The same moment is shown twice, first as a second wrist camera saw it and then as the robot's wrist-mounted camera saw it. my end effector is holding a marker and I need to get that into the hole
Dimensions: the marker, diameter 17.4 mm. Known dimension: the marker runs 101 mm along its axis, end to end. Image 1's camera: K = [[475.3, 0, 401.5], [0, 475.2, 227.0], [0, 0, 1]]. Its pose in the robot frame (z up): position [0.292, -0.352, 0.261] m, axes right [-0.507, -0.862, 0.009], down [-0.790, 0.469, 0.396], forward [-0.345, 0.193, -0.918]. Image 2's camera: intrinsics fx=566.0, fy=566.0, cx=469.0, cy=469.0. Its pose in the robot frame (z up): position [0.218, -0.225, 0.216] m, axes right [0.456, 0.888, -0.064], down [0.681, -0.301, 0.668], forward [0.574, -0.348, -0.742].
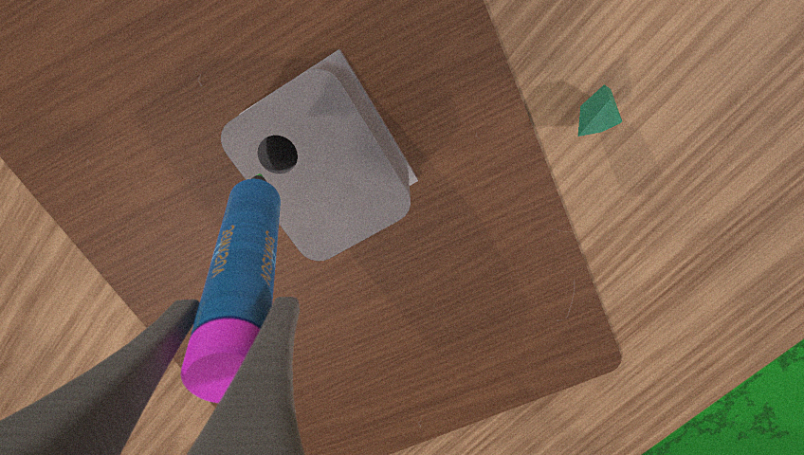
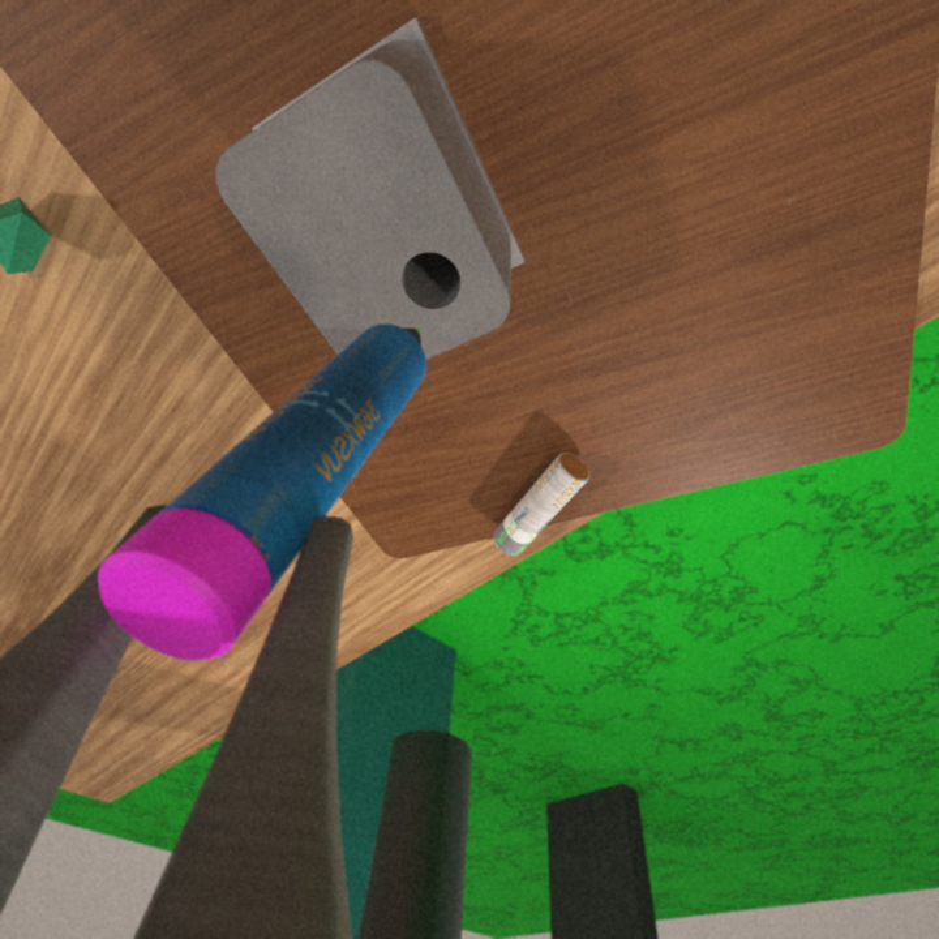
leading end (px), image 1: x=259, y=175
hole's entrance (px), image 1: x=277, y=154
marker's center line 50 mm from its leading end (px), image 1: x=247, y=246
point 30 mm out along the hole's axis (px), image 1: x=259, y=174
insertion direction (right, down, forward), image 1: [-0.01, -0.40, 0.92]
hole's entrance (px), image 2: x=431, y=281
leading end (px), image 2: x=417, y=330
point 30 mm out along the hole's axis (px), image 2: x=418, y=329
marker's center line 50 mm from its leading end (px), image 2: x=339, y=417
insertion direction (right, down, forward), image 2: [0.06, -0.67, 0.74]
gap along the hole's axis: 31 mm
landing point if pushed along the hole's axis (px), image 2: x=430, y=281
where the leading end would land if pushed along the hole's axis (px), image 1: x=278, y=155
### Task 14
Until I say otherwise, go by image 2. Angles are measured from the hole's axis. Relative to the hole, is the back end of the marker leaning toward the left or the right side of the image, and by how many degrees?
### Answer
Toward the left side, 11 degrees
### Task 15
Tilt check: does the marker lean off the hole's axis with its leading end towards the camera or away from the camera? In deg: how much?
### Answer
away, 6°
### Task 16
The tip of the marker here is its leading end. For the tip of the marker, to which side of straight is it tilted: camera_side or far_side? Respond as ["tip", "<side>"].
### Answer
["tip", "far_side"]
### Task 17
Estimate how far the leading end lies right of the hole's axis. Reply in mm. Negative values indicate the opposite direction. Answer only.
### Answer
0
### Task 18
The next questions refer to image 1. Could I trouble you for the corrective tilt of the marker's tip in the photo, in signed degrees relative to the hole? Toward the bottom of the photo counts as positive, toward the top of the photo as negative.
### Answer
+8°
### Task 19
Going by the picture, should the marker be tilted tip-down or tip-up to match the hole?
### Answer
tip-down
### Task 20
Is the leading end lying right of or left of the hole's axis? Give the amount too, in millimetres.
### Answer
0 mm
